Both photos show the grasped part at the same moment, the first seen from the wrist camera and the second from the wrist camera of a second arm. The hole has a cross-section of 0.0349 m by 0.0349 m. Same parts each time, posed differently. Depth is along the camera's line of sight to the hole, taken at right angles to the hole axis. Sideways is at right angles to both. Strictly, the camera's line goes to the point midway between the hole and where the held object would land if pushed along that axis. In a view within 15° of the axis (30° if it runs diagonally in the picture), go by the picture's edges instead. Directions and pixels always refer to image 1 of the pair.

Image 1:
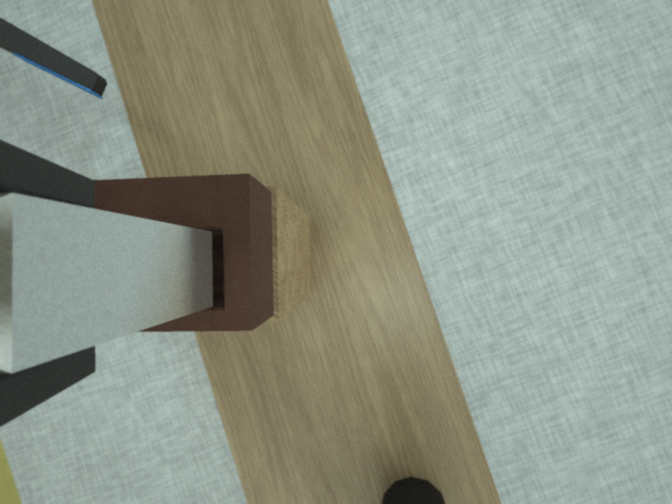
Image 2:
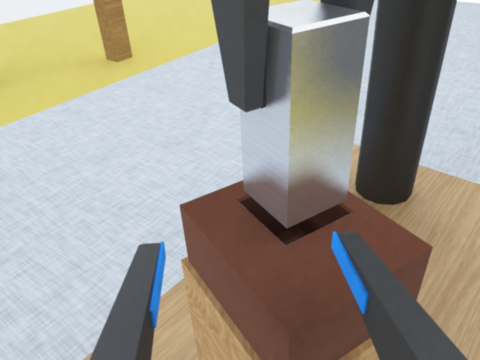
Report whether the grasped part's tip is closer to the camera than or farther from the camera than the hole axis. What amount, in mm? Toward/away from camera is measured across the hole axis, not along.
0 mm
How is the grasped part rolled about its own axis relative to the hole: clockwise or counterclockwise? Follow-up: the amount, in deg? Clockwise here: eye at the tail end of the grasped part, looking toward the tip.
0°
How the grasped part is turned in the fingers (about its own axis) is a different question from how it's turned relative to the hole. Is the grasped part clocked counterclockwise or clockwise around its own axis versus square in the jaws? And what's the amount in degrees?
0°
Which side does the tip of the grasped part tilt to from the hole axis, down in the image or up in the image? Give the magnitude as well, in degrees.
0°
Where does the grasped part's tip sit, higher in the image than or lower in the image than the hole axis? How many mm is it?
0 mm
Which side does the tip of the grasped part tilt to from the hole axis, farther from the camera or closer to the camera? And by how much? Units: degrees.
0°
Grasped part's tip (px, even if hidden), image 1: (177, 269)
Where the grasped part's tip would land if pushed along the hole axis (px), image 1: (183, 269)

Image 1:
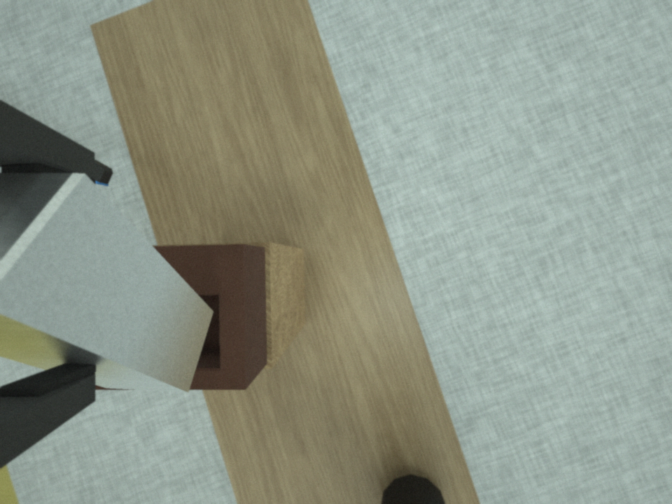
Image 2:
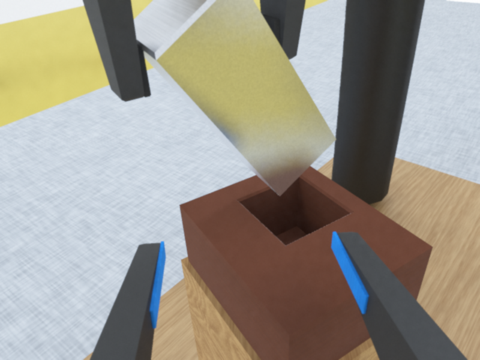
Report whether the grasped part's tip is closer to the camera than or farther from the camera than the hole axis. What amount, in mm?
6 mm closer
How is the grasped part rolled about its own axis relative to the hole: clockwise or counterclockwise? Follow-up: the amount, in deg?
3° clockwise
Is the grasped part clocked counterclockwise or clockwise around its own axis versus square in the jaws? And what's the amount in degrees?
3° clockwise
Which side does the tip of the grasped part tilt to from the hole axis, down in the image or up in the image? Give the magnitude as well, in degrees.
30° down
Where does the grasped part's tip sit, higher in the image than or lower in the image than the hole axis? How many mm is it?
3 mm lower
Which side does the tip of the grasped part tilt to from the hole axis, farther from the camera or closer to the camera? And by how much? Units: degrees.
15° farther
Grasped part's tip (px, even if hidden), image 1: (165, 348)
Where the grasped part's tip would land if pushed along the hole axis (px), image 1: (196, 333)
